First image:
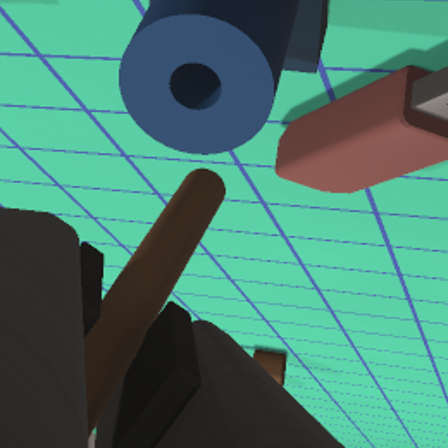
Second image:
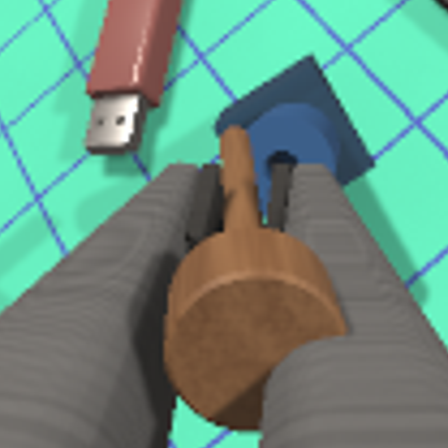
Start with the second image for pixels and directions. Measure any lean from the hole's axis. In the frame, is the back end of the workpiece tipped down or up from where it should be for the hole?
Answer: down
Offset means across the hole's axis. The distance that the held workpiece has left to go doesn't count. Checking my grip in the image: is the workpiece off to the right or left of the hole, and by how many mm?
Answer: Left, 6.3 mm
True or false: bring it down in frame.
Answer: True
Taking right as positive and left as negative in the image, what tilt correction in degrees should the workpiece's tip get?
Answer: 8.8°
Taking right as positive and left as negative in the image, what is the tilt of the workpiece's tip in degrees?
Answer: -8.8°
